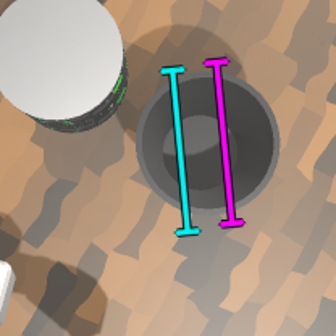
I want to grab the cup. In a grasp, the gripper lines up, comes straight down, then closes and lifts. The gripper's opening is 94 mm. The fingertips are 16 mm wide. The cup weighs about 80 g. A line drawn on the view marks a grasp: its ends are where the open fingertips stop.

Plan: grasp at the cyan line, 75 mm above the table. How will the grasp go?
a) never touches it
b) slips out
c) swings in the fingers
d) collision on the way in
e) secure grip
e
